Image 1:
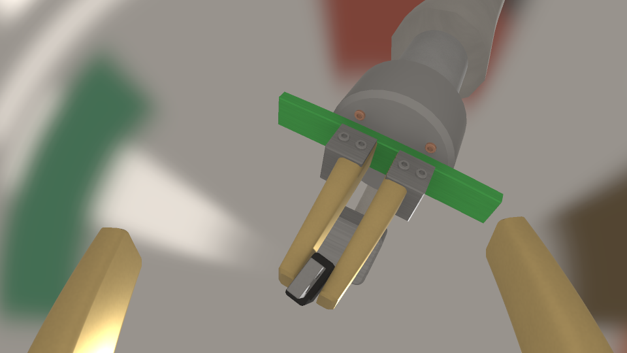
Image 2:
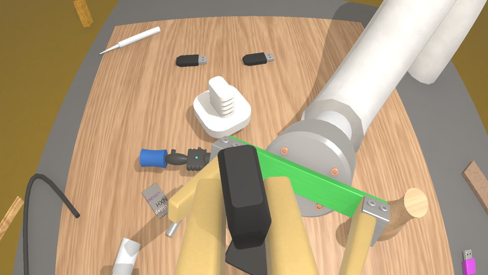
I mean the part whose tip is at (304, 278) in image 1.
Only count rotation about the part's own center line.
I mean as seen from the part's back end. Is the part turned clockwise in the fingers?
No
